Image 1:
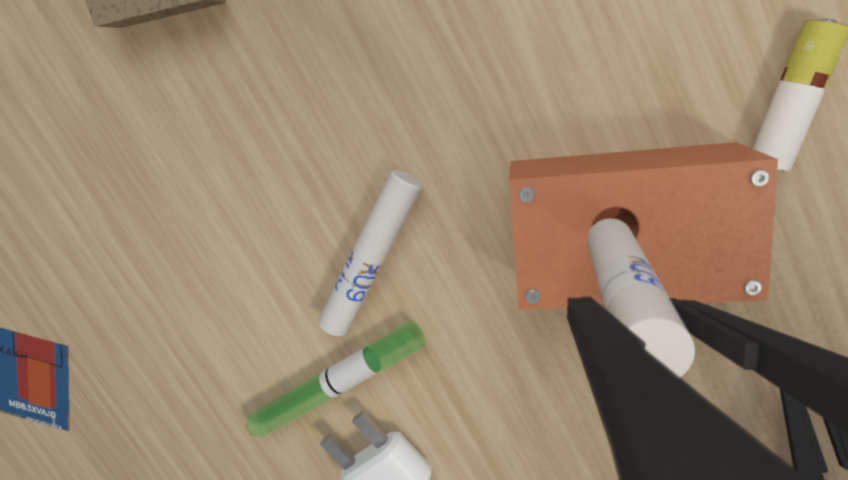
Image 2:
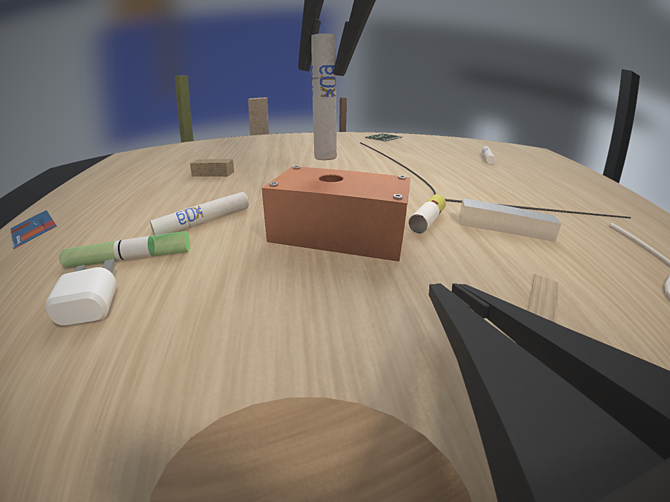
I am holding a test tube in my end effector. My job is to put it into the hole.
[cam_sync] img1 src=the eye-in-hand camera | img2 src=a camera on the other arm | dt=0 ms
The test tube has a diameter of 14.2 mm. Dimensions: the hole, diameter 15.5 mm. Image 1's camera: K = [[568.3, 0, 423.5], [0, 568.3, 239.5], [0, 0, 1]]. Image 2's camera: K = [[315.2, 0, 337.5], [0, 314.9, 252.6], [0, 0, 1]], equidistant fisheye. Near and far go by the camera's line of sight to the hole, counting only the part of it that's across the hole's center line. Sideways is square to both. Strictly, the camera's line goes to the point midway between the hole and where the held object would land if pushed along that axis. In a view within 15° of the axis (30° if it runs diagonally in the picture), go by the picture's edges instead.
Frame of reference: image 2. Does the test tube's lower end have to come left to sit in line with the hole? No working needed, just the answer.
no

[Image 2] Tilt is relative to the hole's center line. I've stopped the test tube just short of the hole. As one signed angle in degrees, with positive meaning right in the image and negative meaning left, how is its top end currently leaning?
-2°

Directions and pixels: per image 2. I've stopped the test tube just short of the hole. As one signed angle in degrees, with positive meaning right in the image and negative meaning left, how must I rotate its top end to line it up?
2°

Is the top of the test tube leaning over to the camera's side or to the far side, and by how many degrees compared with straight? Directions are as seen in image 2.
To the far side, 2 degrees.

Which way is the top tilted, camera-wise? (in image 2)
Away from the camera.

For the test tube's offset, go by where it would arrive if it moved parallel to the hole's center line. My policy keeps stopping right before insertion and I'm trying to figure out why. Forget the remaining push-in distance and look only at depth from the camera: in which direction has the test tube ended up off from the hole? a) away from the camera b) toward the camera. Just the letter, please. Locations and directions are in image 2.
a

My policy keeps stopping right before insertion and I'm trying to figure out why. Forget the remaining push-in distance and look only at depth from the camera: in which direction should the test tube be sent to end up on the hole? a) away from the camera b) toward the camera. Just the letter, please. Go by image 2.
b

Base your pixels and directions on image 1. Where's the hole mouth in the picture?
[615, 229]

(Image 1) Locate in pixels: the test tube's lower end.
[609, 239]

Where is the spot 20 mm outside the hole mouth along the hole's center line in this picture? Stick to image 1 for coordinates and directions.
[626, 248]

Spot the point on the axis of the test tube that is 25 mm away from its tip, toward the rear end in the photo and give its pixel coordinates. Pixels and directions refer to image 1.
[619, 264]

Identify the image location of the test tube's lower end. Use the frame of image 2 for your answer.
[325, 158]

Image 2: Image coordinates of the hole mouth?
[331, 178]

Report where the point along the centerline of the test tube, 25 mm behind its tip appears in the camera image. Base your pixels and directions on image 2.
[324, 119]

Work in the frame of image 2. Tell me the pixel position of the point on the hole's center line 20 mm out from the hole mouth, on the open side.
[331, 147]

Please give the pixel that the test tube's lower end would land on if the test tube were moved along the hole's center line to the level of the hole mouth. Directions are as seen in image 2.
[325, 177]

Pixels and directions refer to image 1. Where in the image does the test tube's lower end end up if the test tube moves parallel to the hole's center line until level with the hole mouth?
[603, 227]

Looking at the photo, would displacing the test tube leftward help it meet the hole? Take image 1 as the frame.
No

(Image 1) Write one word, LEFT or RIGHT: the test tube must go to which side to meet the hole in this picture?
RIGHT

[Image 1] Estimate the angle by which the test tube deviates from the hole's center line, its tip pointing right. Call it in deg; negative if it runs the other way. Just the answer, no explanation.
1

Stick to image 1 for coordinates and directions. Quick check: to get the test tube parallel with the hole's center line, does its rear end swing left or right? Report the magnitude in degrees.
1° right
